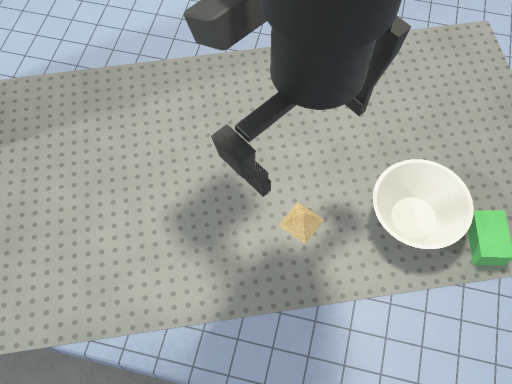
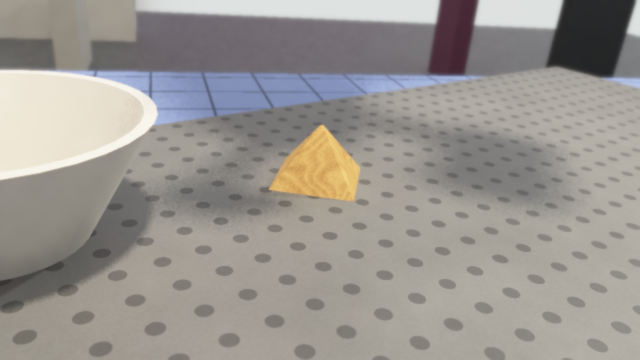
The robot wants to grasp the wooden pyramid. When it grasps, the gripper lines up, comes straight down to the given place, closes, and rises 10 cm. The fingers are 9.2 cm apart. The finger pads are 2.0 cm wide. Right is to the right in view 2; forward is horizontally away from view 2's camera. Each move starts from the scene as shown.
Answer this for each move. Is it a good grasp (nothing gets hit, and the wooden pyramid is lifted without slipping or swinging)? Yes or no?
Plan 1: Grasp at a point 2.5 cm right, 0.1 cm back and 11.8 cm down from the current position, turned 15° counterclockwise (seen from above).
No
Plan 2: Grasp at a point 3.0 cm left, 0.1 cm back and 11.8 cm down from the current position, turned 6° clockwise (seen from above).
No
